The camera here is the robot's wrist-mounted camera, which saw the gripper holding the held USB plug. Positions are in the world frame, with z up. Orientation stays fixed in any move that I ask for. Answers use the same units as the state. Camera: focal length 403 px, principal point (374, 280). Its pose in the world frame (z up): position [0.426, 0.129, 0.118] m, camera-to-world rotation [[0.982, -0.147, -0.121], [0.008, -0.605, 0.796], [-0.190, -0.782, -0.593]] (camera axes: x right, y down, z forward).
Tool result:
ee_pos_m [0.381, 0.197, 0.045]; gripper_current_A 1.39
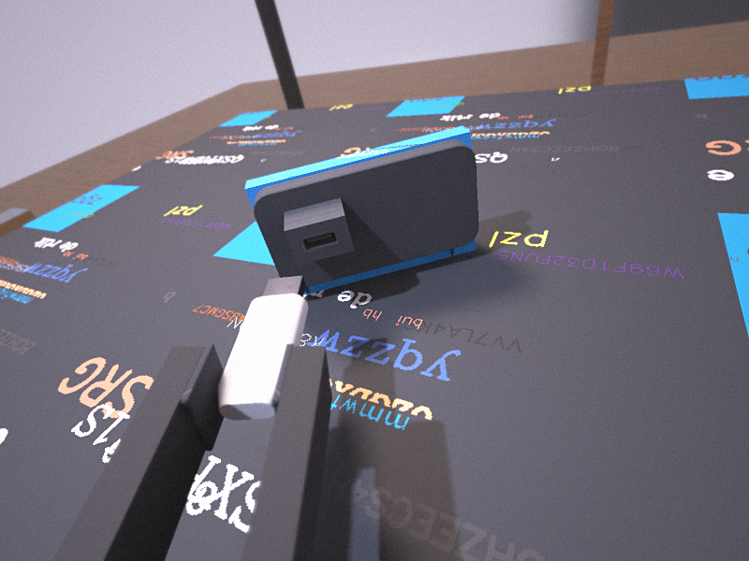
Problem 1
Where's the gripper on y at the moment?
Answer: 0.197
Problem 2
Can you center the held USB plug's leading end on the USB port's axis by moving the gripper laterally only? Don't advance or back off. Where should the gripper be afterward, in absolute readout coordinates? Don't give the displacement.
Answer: [0.393, 0.199, 0.043]
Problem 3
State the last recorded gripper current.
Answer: 1.39 A
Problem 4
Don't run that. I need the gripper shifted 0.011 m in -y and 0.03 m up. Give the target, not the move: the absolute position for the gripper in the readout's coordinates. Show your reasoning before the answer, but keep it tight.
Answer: Now at [0.381, 0.197, 0.045]
Move by [0.000, -0.011, 0.030]
x: 0.381 + 0.000 = 0.381
y: 0.197 - 0.011 = 0.186
z: 0.045 + 0.030 = 0.075
=> [0.381, 0.186, 0.075]
